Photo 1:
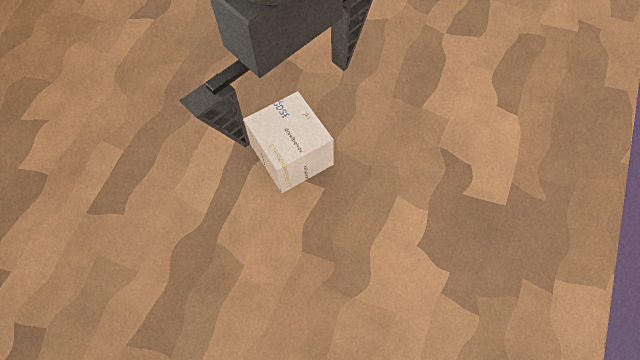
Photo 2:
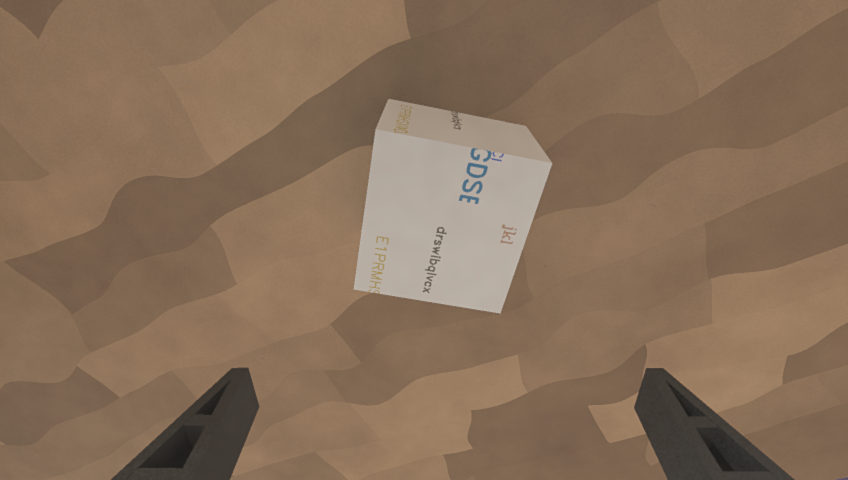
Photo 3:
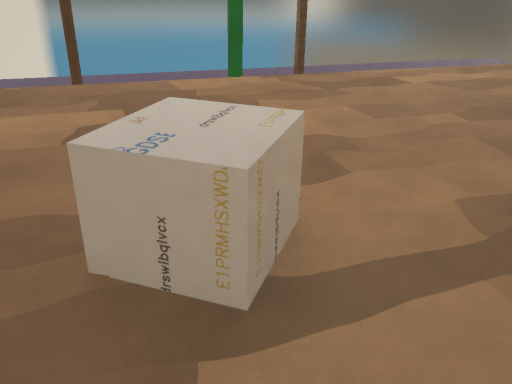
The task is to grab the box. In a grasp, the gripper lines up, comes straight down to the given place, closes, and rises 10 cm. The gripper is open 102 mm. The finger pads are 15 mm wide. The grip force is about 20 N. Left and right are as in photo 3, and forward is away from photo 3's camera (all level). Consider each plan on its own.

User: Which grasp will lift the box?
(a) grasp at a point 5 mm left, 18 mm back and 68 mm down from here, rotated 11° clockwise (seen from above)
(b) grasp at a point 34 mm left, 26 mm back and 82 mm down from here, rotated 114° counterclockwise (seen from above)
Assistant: (a)
